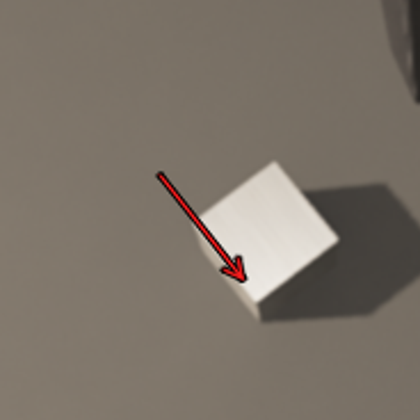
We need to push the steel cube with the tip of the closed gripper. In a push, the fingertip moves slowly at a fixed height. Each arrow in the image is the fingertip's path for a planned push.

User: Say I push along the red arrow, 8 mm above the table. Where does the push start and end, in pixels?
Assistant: From (160, 175) to (242, 278)

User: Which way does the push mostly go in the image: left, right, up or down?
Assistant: down

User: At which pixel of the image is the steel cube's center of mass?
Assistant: (267, 244)

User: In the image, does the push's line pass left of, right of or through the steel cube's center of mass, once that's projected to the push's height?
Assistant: Left of it

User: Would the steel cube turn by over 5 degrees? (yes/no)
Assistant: yes
